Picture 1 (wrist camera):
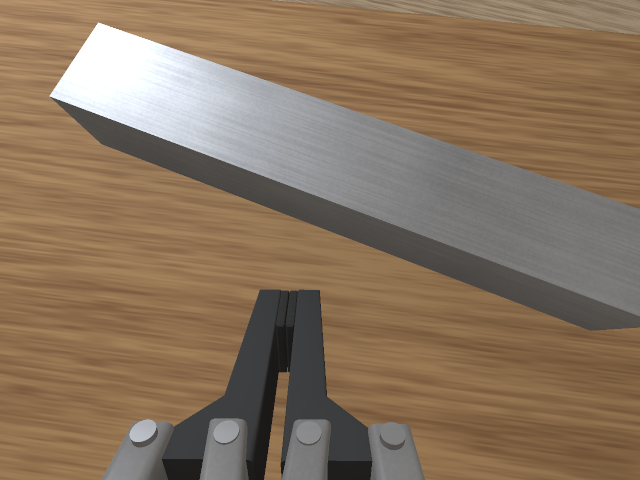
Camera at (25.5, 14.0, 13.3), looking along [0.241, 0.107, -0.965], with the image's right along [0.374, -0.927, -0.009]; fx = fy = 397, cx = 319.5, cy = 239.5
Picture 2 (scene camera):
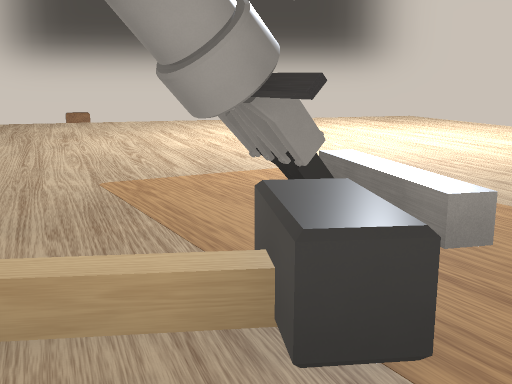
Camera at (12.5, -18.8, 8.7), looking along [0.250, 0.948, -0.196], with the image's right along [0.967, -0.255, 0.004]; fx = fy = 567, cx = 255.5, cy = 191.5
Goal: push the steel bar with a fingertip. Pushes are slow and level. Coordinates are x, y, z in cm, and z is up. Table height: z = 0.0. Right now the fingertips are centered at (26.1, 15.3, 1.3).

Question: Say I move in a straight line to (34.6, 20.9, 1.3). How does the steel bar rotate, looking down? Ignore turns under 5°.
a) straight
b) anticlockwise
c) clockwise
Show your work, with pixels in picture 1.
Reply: The push goes from (290, 313) to (243, 37).
In picture 1, it goes mostly up.
The center of mass is at (346, 177).
The push's line passes left of the center of mass.
Pushing up, left of the center of mass, turns it clockwise.
Answer: c

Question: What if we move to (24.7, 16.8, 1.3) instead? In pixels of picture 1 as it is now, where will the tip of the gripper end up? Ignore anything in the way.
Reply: (225, 337)

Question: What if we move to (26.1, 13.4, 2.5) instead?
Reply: (355, 337)
